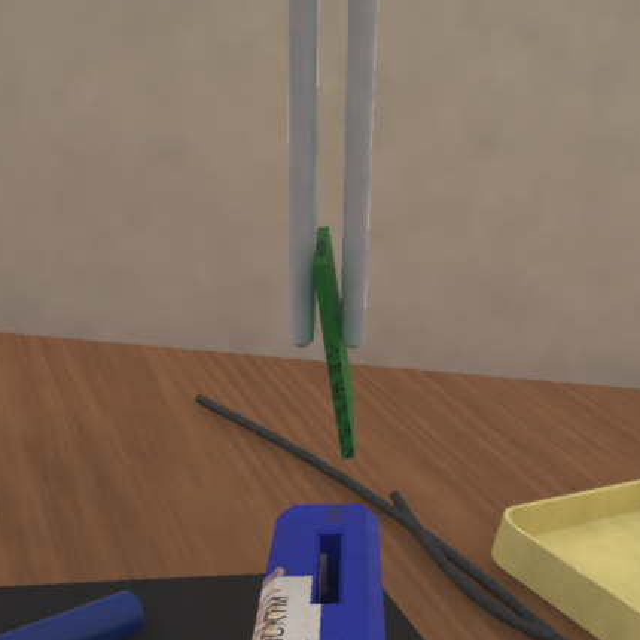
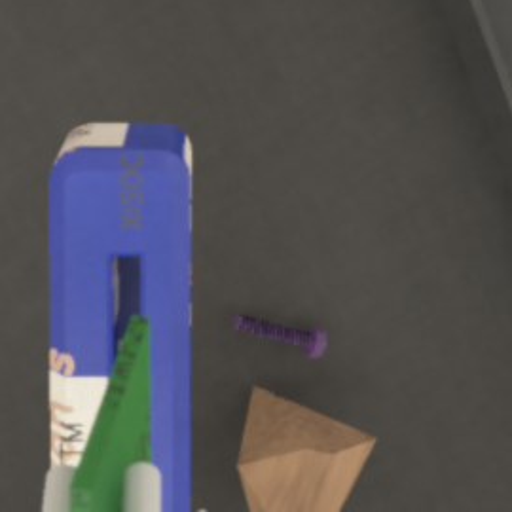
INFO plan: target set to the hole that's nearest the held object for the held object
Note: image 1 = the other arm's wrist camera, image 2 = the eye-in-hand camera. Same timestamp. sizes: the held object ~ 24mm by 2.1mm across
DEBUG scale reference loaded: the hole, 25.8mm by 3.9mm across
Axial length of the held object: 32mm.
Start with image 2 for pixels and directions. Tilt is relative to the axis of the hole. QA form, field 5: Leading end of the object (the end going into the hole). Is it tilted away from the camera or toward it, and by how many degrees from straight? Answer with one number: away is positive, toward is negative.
-7.7°

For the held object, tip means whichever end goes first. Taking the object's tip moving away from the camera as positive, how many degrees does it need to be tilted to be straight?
7.7°

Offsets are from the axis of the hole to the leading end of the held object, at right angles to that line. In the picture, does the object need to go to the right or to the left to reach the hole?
It needs to go to the left.

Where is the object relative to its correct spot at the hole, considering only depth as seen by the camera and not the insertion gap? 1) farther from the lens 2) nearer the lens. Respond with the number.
2

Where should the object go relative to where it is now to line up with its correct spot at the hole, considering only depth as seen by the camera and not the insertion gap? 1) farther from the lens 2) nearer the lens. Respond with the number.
1

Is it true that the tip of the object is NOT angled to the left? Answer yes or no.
yes

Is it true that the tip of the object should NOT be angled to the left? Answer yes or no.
no

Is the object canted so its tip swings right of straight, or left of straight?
Right
